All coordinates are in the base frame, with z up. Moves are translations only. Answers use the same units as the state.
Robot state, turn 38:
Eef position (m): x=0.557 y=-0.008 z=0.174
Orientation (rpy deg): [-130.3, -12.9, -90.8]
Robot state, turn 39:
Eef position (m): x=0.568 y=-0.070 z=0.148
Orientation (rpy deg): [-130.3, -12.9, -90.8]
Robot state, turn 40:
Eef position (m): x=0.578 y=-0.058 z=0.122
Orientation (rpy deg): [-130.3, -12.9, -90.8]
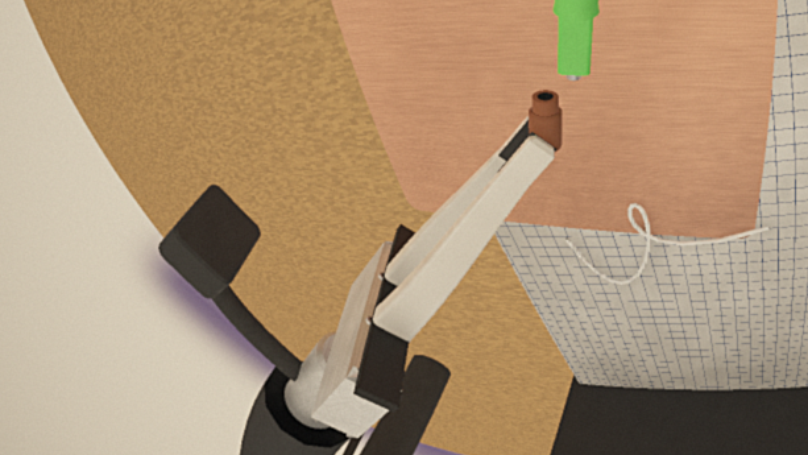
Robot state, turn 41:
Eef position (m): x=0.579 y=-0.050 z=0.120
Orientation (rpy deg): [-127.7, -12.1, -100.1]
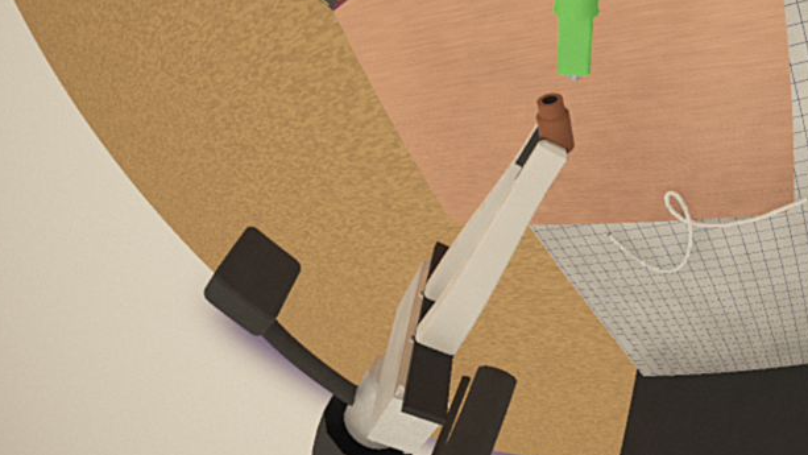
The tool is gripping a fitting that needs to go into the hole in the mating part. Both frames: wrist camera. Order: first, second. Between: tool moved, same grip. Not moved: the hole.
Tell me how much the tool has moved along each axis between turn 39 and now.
x=0.011 y=0.020 z=-0.028
